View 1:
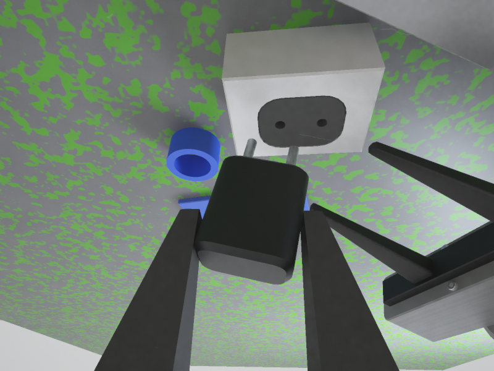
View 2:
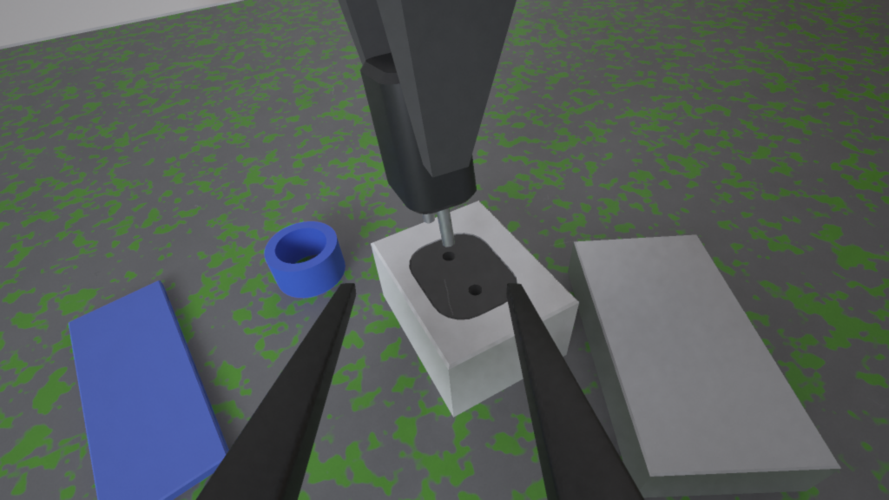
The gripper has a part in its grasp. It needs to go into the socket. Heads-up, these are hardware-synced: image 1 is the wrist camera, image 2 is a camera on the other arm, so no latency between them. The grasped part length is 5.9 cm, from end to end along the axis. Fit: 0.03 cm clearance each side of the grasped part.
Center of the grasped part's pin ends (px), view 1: (273,144)
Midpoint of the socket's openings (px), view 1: (300,124)
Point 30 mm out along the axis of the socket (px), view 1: (305,176)
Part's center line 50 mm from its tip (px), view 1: (247,245)
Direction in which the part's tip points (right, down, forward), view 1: [0.23, -0.80, 0.55]
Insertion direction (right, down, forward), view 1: [0.03, -0.82, 0.57]
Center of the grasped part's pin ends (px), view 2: (438,232)
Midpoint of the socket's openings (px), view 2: (461,272)
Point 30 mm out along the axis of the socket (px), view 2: (458,207)
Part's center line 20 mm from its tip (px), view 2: (429,181)
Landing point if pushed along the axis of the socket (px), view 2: (440,252)
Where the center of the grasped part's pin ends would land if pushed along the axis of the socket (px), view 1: (272,128)

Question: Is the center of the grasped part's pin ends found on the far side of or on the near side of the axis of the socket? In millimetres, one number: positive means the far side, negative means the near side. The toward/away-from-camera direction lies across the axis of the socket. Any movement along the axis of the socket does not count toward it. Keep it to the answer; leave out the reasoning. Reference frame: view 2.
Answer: 11

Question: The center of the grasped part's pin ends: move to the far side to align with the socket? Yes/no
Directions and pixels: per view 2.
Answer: No

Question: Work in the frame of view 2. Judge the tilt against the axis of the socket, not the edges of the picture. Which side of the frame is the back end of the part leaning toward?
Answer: Left

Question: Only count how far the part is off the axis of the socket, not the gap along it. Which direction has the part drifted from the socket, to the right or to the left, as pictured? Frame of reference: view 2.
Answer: It has drifted to the left.

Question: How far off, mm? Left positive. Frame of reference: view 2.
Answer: 7 mm

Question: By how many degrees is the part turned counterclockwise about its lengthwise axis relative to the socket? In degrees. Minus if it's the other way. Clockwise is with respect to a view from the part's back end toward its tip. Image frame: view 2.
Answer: -4.7

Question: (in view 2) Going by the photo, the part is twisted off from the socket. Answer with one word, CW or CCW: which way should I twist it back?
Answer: CCW

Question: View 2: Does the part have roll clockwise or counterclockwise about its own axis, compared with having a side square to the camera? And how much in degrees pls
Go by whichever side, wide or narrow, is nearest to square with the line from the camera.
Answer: Counterclockwise, 16.1 deg

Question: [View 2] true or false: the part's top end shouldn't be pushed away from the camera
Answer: true

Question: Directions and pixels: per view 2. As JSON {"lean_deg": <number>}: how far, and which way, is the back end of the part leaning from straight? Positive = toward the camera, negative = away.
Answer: {"lean_deg": -11.0}

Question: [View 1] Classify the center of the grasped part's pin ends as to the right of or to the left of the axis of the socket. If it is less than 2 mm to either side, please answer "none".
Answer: Left

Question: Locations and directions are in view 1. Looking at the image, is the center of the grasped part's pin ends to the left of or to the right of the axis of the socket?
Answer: Left
